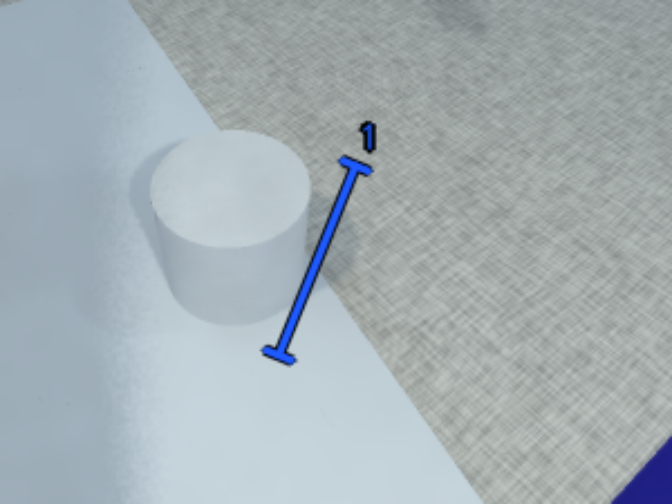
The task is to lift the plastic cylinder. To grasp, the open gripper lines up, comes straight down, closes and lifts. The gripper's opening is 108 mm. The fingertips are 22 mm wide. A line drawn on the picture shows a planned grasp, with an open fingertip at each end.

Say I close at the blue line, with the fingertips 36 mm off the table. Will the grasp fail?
Yes.
